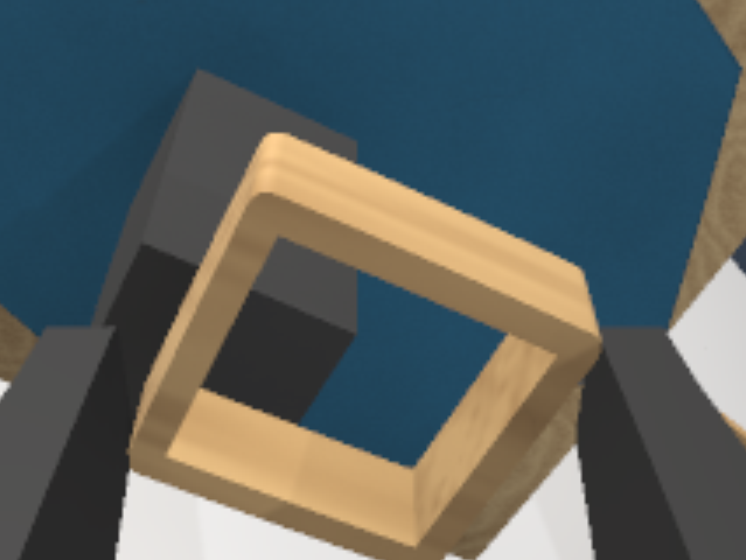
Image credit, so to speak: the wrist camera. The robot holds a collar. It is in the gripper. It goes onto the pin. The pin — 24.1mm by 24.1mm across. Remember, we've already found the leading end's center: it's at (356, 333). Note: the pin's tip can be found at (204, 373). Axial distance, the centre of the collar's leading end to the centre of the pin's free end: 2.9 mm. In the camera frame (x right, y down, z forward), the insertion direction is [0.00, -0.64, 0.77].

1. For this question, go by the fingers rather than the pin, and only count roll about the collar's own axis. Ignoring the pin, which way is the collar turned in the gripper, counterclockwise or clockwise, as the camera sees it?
It's turned clockwise in the gripper.
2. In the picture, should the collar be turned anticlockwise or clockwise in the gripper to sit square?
anticlockwise
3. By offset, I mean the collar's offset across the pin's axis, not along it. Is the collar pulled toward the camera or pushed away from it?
pulled
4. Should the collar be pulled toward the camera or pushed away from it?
pushed
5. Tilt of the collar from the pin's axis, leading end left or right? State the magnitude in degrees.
Right, 1°
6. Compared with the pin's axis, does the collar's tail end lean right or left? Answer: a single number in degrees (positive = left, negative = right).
1
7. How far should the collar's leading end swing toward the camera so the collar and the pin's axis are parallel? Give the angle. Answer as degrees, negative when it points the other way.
0
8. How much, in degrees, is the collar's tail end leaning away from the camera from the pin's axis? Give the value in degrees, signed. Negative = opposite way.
0
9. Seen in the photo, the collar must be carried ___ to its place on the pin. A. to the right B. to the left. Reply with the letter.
B
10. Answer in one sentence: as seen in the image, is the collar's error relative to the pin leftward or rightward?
Its error is rightward.
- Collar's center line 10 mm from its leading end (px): (354, 394)
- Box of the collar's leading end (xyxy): [140, 125, 590, 501]
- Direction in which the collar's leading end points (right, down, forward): [0.02, -0.63, 0.78]
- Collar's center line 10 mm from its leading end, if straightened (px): (355, 395)
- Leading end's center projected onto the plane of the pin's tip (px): (356, 317)
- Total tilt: 1°
